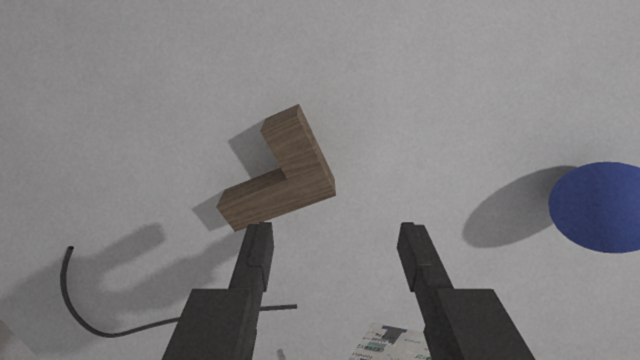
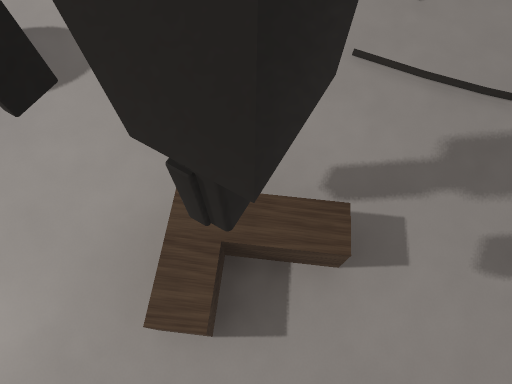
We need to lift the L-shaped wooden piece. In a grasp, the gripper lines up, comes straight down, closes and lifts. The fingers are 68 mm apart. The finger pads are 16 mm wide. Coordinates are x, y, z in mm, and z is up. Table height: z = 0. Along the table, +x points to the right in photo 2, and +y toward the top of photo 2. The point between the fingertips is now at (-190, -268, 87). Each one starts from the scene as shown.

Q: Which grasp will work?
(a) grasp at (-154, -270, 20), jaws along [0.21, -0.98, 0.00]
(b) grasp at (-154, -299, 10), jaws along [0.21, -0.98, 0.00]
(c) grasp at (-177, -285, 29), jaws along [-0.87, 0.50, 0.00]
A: (a)

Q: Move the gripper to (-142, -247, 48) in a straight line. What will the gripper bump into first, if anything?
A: Nothing

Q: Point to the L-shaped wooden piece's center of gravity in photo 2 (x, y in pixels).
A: (238, 245)

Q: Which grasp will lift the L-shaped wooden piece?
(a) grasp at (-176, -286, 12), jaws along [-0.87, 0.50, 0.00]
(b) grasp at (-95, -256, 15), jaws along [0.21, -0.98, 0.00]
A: (a)

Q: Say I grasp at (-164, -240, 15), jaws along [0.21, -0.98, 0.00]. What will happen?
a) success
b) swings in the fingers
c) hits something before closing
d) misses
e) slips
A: c

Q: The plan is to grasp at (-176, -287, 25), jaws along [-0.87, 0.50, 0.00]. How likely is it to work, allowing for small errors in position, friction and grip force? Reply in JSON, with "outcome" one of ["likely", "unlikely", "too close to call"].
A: {"outcome": "too close to call"}

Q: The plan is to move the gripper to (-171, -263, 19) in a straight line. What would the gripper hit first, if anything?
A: The L-shaped wooden piece
